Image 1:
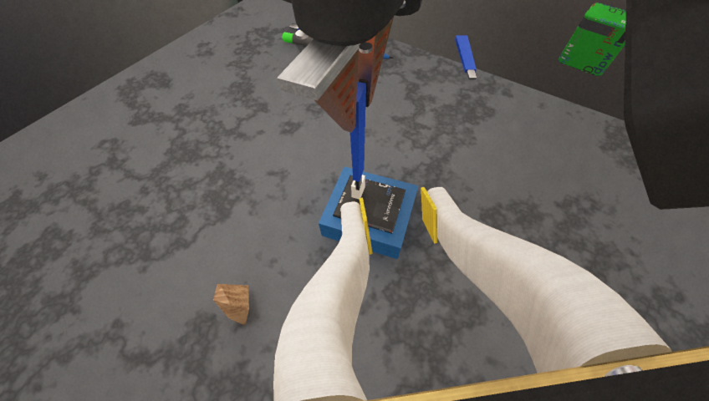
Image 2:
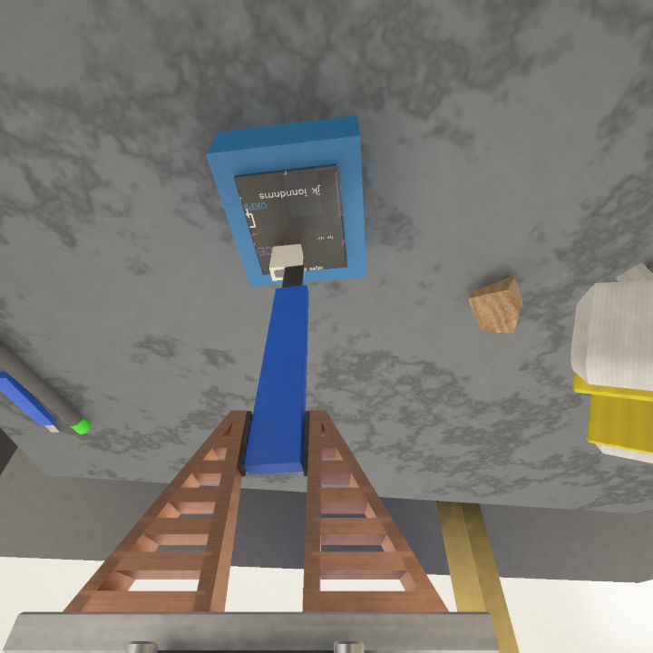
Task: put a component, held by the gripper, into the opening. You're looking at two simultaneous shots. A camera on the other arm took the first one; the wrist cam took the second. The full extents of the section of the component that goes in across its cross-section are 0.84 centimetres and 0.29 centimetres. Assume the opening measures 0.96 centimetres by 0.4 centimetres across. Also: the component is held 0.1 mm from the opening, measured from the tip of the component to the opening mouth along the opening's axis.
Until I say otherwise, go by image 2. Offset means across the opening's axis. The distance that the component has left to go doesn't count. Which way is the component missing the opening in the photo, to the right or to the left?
It's missing it to the right.

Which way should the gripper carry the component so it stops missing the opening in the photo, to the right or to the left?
It should carry it to the left.

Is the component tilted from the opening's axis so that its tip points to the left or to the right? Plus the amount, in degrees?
0°

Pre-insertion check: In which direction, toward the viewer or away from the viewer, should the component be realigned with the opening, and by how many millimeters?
Away from the viewer, 3 mm

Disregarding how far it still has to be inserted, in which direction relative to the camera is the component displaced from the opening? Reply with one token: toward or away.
toward

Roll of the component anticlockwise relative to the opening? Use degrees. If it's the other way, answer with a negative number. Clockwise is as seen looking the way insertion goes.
+2

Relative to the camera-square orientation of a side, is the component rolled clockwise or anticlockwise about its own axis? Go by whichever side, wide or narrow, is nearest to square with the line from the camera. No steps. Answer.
anticlockwise

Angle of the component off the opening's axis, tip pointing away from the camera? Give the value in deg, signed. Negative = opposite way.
0

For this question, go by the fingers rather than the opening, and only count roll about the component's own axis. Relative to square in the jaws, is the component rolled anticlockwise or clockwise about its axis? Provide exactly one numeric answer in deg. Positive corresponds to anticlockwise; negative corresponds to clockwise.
+9
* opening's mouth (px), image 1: (358, 180)
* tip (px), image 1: (358, 185)
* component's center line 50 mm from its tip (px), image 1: (357, 138)
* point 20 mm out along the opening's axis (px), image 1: (357, 163)
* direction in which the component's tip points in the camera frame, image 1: [0.02, 0.52, 0.85]
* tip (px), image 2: (294, 268)
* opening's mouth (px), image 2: (285, 273)
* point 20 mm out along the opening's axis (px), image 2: (281, 306)
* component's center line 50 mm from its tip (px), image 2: (284, 365)
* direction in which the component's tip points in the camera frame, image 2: [0.00, -0.72, 0.69]
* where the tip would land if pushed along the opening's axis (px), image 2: (294, 268)
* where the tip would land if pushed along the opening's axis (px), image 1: (358, 185)
